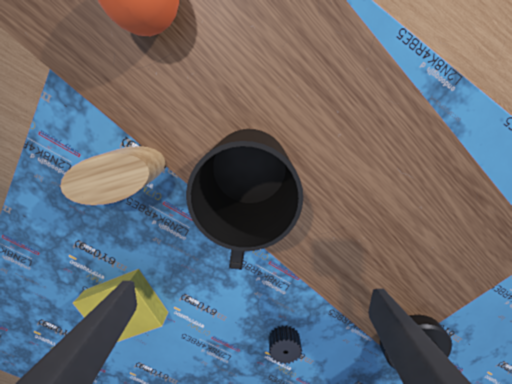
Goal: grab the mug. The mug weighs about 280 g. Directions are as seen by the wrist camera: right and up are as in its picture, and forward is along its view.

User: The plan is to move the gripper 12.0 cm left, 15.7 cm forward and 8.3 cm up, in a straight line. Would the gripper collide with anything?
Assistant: Yes

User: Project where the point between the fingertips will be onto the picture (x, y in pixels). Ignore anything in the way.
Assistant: (139, 156)

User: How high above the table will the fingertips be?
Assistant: 1.8 cm
